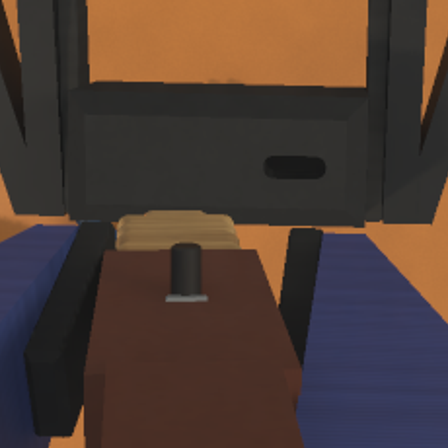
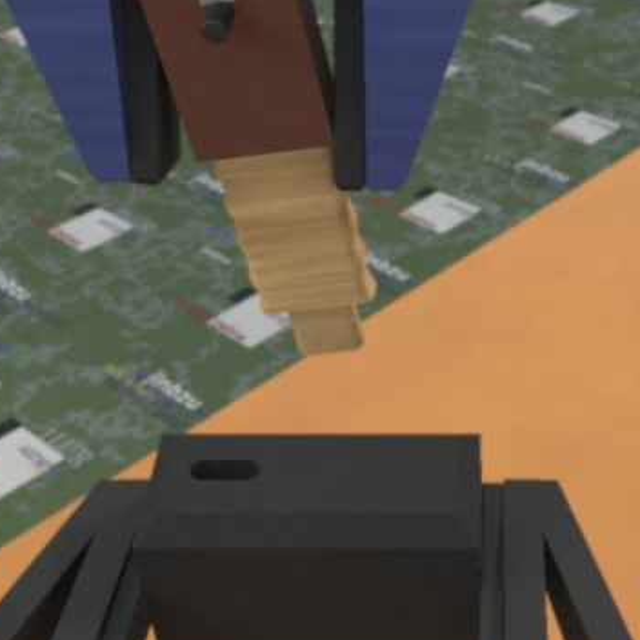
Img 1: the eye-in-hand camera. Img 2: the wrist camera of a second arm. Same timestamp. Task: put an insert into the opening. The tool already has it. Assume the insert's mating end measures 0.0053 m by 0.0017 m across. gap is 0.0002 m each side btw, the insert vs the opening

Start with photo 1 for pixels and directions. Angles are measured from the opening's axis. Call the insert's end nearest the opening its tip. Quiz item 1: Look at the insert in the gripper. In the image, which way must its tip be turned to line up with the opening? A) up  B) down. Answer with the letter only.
B

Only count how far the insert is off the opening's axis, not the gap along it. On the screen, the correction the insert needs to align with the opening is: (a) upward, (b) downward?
(a) upward

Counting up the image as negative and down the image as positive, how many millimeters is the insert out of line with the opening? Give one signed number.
+3 mm
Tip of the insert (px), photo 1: (174, 219)
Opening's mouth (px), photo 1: (294, 167)
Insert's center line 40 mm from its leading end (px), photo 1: (190, 386)
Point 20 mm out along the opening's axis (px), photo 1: (286, 204)
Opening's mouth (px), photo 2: (225, 469)
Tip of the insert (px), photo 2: (332, 345)
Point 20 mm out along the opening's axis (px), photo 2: (191, 286)
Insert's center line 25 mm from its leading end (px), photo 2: (251, 75)
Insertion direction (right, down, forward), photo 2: [0.00, 0.80, 0.61]
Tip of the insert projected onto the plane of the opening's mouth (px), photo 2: (342, 441)
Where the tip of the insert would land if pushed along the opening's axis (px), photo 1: (190, 198)

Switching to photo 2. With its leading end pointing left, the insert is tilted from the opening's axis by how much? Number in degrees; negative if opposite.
-8

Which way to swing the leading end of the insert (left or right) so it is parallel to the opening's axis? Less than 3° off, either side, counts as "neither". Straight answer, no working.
Left
